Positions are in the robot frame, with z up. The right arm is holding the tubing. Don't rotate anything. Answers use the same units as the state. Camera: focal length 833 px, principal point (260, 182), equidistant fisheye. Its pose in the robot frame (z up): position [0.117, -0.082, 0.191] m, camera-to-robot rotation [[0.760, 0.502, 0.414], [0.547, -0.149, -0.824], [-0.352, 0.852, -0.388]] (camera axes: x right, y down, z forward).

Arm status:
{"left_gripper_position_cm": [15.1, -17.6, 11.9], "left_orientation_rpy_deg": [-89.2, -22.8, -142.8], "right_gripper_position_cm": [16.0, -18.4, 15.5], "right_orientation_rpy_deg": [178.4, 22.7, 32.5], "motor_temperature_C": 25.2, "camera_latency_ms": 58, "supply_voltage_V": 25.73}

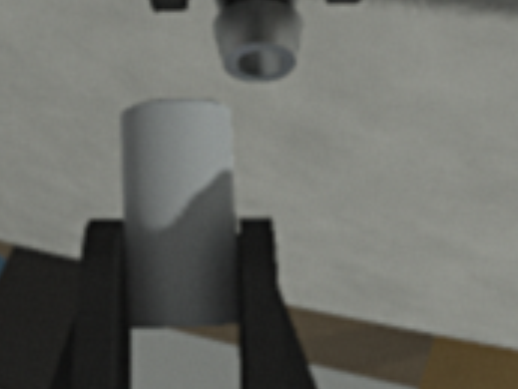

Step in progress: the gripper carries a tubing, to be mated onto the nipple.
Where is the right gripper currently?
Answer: [16.0, -18.4, 15.5]
